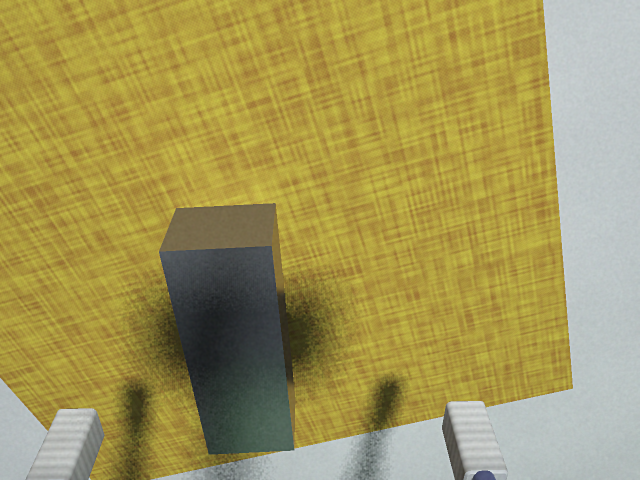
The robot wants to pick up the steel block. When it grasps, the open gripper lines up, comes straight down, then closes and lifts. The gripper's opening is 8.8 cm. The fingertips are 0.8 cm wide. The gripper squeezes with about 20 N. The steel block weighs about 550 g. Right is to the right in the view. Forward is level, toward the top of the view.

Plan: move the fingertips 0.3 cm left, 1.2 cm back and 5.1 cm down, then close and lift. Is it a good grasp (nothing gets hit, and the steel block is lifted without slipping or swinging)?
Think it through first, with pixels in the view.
Open fingertips: (146, 324) and (399, 319)
Their height above the table: 0.7 cm
Way in: clear.
The fingers overlap it by 1.8 cm from their tips.
Width at the pads: 3.1 cm
Once gripped, the pads press on it head-on.
Weight: about 550 g
Center of mass: (239, 338), 0.2 cm horizontally from the middle of where it's gripped
The pads can hold that.
Answer: Yes.

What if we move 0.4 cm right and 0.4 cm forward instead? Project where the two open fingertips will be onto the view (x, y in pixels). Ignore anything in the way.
(112, 411) and (459, 404)

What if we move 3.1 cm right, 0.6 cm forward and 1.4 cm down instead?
(227, 362) and (547, 356)
